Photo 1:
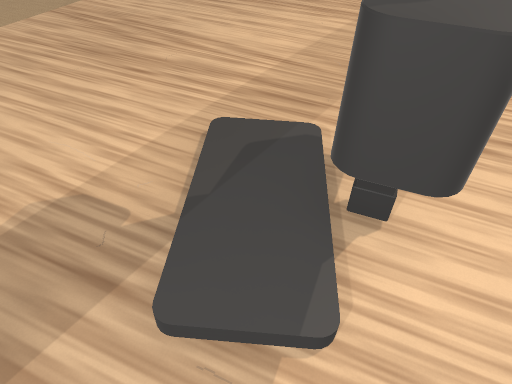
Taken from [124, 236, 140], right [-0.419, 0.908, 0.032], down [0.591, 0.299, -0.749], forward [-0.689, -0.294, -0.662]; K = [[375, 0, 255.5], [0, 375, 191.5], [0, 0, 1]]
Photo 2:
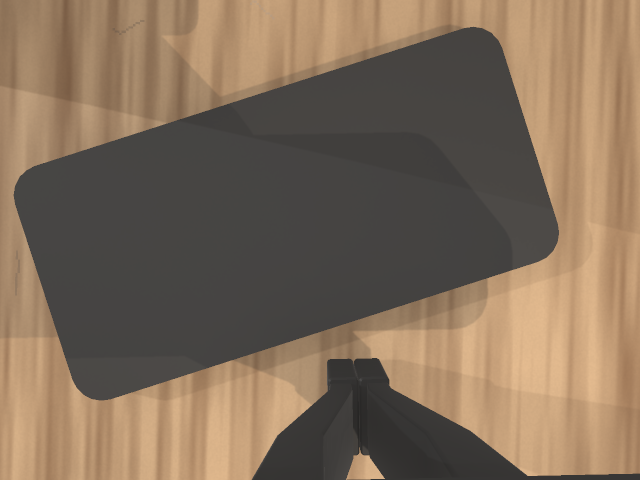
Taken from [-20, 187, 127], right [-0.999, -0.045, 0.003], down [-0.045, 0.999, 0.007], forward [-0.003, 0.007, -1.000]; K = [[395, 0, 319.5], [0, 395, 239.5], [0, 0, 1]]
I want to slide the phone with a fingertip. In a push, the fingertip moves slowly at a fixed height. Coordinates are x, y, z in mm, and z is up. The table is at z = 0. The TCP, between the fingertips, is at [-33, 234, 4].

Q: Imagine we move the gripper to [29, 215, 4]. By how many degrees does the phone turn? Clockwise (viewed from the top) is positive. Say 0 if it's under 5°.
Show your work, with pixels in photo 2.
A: The push goes from [353, 392] to [157, 322].
In photo 2, it goes mostly left.
The center of mass is at [288, 214].
The push's line passes below the center of mass.
Pushing left, below the center of mass, turns it clockwise.
Answer: 18

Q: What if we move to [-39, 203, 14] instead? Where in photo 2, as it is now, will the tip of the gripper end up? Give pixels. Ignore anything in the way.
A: [382, 297]
